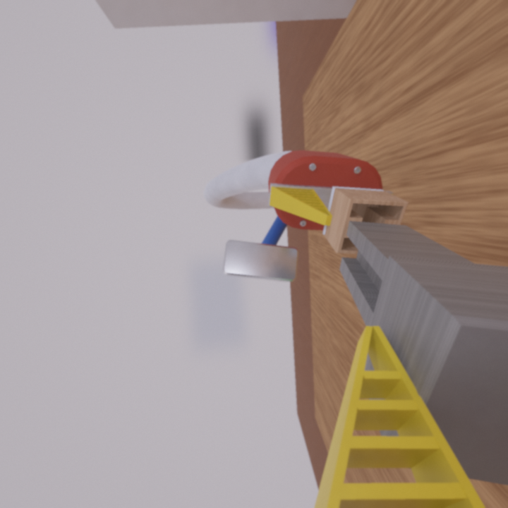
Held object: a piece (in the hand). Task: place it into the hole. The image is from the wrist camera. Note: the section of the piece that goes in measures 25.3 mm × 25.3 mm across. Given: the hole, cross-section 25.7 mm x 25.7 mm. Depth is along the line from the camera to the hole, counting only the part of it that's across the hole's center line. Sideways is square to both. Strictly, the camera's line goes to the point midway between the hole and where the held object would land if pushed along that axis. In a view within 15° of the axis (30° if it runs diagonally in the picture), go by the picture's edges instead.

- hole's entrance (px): (371, 229)
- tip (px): (371, 248)
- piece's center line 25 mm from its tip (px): (391, 270)
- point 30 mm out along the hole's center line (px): (403, 256)
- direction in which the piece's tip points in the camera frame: [0.12, -0.36, 0.93]
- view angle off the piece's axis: 26°
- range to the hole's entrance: 14.1 cm
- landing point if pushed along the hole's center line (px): (361, 238)
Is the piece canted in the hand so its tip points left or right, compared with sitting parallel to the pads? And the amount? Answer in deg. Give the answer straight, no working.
9° right
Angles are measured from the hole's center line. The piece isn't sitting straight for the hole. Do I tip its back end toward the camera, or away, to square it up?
Away
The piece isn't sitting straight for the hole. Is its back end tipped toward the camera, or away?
Toward
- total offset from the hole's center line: 7 mm
